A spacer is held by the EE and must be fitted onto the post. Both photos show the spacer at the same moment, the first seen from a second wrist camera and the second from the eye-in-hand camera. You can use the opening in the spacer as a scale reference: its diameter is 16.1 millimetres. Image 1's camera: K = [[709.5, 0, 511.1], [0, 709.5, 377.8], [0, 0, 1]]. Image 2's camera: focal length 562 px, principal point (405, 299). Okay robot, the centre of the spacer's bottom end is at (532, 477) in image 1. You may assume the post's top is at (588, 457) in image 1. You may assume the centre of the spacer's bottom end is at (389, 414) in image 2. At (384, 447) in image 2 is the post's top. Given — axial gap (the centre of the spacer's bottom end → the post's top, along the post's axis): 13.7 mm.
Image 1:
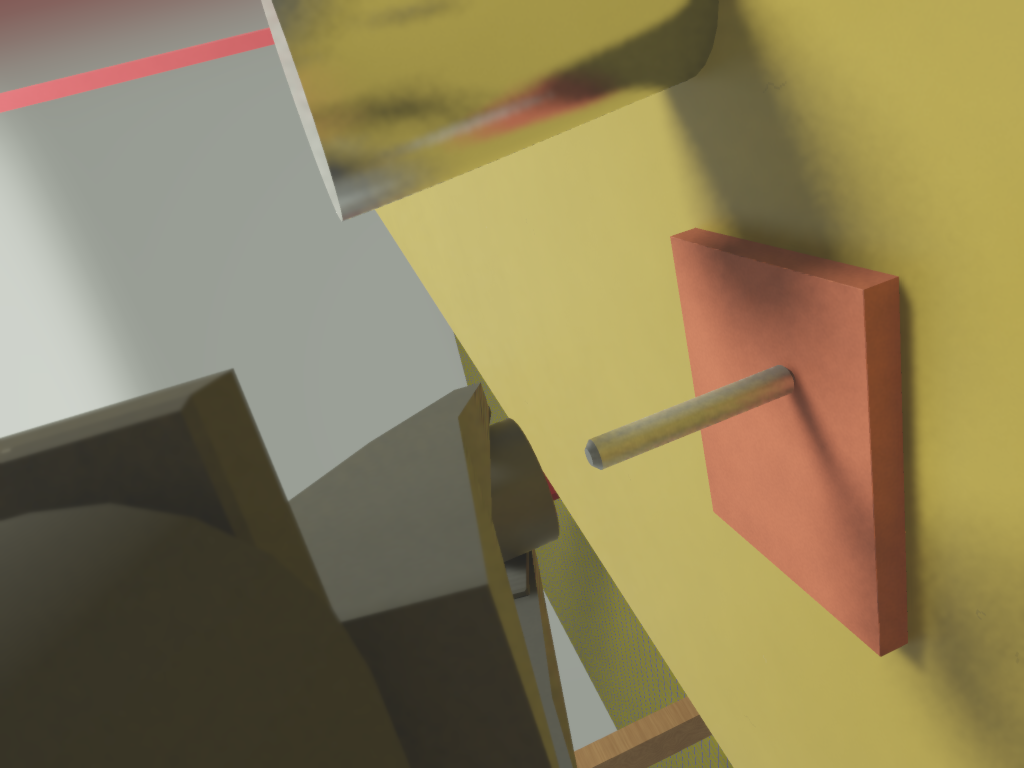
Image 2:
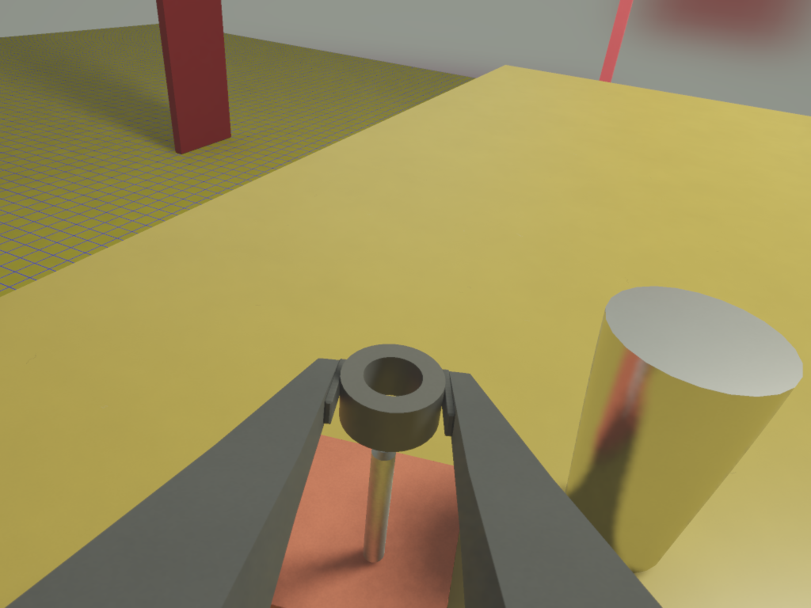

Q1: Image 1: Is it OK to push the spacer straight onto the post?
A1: Yes. It's lined up and straight, so guide it straight on.
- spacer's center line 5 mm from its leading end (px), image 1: (511, 486)
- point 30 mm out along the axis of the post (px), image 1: (463, 507)
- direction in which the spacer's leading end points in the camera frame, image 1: [0.92, -0.34, 0.20]
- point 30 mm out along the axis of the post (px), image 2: (392, 368)
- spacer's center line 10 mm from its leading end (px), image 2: (392, 387)
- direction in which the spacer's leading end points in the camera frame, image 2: [-0.09, 0.84, 0.53]
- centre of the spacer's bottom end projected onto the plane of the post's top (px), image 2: (385, 448)
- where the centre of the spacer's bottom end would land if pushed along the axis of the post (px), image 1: (588, 455)
